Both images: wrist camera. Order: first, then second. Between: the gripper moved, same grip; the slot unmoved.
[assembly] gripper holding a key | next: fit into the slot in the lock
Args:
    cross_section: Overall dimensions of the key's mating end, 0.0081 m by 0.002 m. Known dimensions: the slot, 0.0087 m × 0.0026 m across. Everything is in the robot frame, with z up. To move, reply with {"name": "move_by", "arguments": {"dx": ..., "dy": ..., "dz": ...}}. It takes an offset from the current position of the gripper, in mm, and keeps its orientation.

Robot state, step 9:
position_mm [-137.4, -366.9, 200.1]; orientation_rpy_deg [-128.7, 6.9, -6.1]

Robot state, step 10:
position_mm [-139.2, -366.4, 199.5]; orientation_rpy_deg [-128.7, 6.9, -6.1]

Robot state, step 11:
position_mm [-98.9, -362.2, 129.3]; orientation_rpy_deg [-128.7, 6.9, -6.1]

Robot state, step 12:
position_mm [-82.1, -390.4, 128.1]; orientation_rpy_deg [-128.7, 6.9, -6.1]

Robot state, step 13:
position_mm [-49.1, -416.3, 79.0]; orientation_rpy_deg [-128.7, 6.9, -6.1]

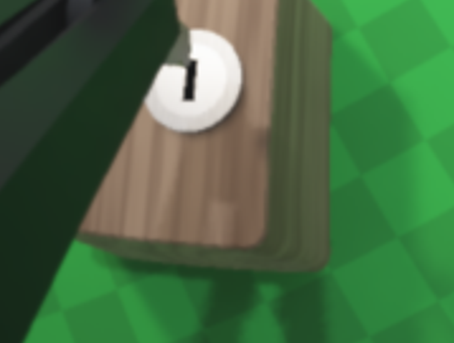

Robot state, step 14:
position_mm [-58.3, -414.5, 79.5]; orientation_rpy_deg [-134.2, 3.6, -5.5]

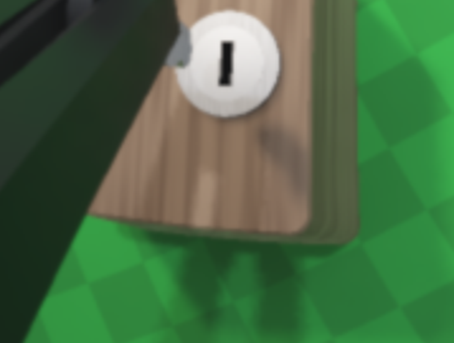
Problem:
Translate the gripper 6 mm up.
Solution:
{"name": "move_by", "arguments": {"dx": 0.0, "dy": 0.0, "dz": 6.0}}
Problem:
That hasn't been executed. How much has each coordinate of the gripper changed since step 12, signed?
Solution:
[23.8, -24.1, -48.6]
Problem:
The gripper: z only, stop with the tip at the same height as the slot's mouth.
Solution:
{"name": "move_by", "arguments": {"dx": 0.0, "dy": 0.0, "dz": -13.4}}
